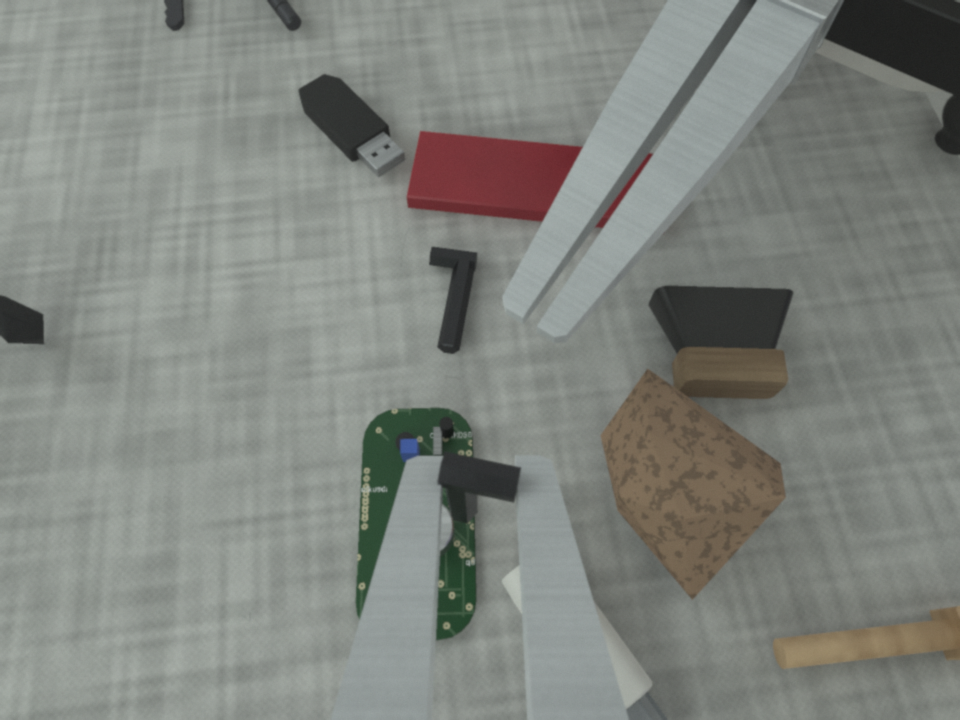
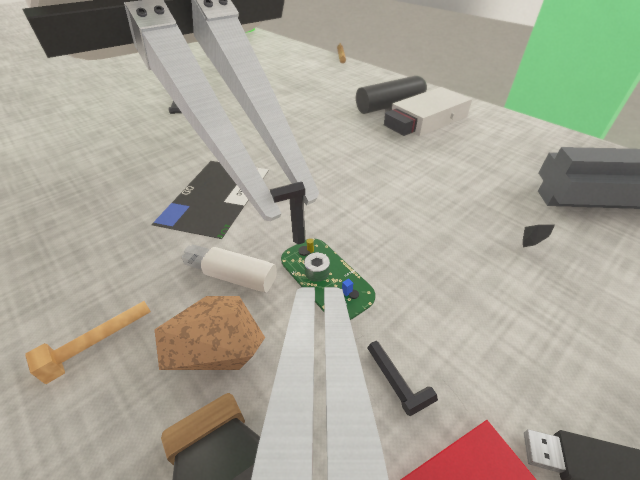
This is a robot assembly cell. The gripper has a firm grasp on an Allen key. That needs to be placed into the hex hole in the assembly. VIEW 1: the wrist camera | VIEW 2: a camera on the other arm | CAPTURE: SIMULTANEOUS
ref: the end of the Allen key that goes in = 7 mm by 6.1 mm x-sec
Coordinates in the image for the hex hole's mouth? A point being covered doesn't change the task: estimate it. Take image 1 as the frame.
(425,526)
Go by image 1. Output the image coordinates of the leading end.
(463,509)
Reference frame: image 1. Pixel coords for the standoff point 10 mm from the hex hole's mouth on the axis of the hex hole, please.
(422,518)
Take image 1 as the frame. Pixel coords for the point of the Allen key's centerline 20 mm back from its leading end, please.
(460,488)
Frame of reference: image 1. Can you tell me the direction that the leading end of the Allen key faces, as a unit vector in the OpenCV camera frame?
[0.00, 0.41, 0.91]
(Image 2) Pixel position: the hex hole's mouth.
(316,261)
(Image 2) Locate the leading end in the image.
(299,240)
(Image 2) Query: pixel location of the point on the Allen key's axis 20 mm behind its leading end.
(297,210)
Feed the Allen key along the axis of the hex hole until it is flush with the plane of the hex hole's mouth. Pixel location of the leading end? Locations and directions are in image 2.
(301,268)
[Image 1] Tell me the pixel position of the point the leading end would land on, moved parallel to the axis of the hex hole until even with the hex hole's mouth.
(464,528)
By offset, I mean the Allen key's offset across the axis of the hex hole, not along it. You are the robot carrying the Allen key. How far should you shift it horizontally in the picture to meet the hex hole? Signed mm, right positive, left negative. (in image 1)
-10 mm
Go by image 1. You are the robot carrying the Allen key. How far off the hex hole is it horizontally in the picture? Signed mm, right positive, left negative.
+10 mm
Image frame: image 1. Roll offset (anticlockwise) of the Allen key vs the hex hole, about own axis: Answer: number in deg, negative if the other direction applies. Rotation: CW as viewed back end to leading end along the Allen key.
-14
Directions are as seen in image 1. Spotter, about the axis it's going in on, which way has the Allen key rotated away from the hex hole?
Clockwise
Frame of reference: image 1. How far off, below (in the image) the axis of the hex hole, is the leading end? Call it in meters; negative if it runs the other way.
0.000
